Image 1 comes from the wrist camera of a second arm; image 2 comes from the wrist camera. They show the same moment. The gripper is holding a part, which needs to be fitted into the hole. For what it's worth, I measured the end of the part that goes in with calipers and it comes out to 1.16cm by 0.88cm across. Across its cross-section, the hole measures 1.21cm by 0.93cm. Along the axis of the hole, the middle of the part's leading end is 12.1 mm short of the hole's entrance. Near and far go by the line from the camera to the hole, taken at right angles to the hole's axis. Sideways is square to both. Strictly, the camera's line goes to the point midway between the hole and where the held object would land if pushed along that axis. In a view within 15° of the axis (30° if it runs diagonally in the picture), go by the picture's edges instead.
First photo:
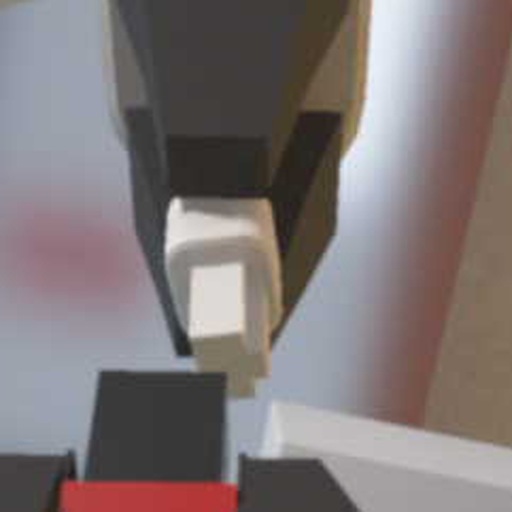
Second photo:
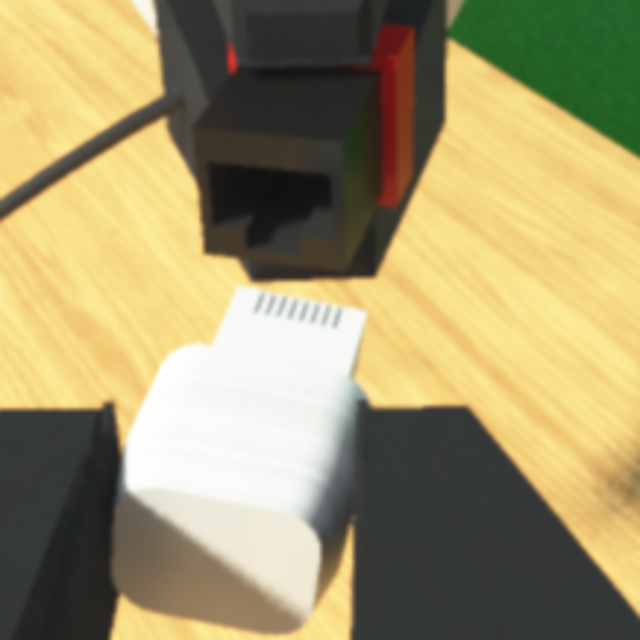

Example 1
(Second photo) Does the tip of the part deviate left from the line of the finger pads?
no
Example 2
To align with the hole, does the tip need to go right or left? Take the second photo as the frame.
left
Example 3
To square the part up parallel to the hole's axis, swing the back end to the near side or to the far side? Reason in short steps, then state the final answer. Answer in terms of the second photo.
If it were straight, the part would be seen about 38° from end-on
It's seen about 34° from end-on
Its back end leans 38 - 34 = 4° to the near side, so its tip points to the far side
So: far side
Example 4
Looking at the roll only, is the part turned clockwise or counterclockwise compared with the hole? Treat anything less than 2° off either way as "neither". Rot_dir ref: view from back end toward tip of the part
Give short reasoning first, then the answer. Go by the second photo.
Across its tip, its midline runs from [236, 316] to [362, 340]
Matched to the hole, that would run from [236, 323] to [362, 333]
So it's rolled about 8° clockwise
So: clockwise
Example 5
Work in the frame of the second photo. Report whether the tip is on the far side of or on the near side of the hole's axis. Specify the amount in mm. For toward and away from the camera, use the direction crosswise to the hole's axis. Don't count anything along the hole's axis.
far side, 2.5 mm
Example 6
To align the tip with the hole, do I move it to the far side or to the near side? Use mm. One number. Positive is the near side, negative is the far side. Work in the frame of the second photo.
2.5
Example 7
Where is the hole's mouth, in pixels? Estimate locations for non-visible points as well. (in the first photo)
[167, 413]
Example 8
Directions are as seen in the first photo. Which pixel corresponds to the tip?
[223, 369]
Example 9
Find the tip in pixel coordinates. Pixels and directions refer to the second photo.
[299, 328]
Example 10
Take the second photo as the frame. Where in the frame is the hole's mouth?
[270, 201]
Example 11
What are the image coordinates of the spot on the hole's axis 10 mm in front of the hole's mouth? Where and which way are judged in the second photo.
[238, 254]
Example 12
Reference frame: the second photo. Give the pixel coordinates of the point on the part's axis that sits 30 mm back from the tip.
[221, 543]
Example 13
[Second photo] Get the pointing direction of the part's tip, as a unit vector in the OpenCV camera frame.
[0.13, -0.56, 0.82]
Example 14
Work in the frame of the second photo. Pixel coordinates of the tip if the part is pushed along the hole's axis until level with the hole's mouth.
[333, 260]
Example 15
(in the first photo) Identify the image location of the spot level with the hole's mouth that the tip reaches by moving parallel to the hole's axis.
[219, 446]
